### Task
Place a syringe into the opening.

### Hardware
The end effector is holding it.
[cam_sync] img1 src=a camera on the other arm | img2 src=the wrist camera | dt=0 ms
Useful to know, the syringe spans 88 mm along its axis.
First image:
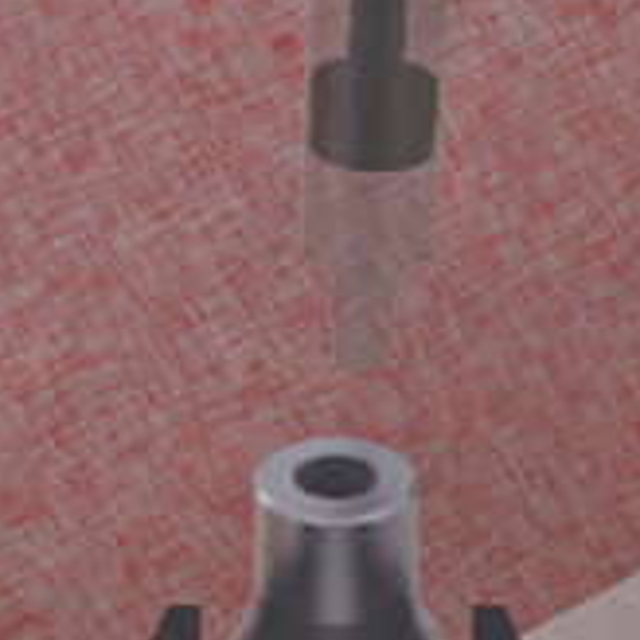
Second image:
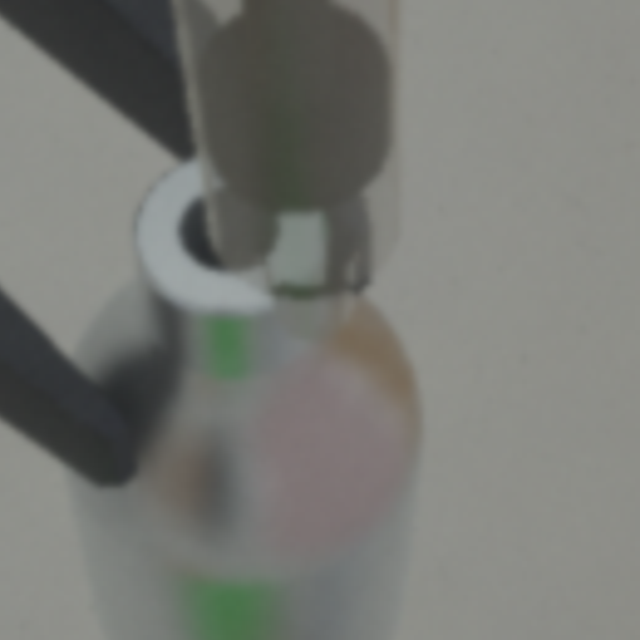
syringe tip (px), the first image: (360, 361)
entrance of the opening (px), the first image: (335, 476)
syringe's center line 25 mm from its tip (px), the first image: (374, 83)
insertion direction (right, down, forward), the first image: [0.00, 0.96, 0.30]
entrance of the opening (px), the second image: (228, 229)
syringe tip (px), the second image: (312, 308)
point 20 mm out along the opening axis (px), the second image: (219, 52)
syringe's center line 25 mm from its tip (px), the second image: (293, 78)
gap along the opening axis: 4.9 mm
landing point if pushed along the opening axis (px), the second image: (312, 345)
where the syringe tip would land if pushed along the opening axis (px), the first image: (360, 413)
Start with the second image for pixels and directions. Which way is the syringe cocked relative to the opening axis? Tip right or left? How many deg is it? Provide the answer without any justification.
right, 2.7°
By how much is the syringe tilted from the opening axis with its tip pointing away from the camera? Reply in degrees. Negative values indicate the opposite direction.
0.5
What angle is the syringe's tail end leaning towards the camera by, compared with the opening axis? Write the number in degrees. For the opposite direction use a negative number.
0.5
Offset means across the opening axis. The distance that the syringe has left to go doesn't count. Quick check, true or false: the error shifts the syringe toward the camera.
True
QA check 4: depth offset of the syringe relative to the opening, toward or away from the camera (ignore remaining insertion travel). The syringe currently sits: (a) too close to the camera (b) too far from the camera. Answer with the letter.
a
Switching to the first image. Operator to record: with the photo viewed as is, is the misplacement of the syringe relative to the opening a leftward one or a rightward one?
Rightward
